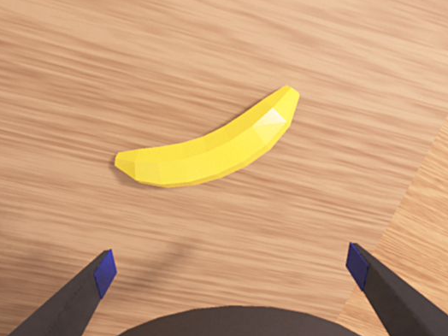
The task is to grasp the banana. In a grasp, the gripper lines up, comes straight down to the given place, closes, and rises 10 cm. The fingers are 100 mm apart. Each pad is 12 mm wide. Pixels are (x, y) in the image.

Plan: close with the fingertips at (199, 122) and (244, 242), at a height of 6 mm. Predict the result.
It's held firmly, and lifts cleanly.
